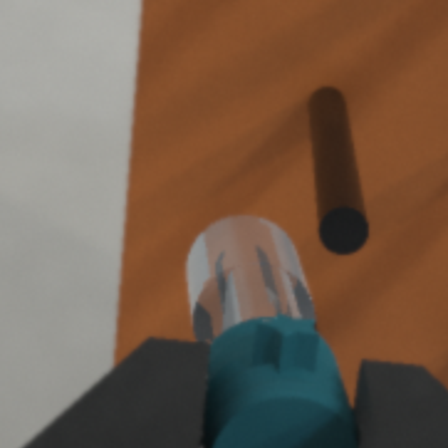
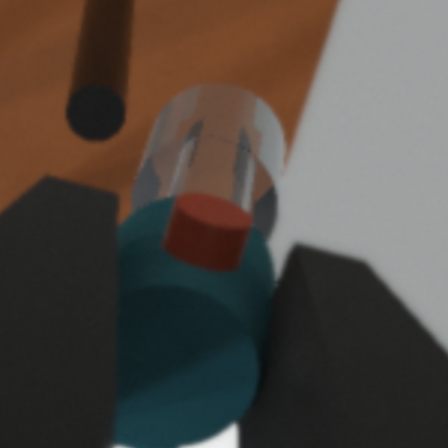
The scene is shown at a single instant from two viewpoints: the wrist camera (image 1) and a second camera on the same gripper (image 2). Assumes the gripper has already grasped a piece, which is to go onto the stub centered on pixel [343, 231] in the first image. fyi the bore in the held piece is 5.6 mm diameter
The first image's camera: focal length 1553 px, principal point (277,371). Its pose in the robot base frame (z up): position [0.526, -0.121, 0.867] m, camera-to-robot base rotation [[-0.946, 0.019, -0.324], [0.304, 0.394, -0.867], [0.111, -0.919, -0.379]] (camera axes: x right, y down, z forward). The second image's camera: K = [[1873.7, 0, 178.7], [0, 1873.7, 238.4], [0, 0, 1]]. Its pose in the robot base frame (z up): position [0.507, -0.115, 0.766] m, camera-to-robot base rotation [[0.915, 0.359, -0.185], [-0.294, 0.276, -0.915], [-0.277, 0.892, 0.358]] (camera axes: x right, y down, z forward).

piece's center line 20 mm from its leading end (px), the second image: (199,227)
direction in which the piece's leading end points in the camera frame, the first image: [-0.09, -0.39, 0.92]
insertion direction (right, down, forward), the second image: [0.00, -0.37, 0.93]
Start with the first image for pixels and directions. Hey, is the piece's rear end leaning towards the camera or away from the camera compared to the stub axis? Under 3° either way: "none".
none
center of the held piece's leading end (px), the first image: (242,268)
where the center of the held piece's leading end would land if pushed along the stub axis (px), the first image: (244,244)
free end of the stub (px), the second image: (95,113)
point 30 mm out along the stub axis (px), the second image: (79,237)
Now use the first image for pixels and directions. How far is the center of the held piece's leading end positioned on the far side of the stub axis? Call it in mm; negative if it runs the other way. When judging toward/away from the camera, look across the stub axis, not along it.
1
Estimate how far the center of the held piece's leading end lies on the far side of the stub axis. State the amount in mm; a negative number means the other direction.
1
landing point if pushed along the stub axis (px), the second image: (215,117)
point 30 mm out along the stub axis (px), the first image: (356,331)
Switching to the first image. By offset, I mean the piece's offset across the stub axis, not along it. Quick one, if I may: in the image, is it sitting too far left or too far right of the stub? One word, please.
left
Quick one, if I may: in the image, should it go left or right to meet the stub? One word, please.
right
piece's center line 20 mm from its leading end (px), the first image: (258,340)
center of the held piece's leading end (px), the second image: (217,147)
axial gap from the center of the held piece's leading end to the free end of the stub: 8 mm
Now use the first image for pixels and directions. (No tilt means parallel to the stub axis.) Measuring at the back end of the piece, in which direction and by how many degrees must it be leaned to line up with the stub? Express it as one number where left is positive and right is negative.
+5°
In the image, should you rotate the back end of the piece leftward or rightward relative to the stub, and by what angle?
Leftward, 5°
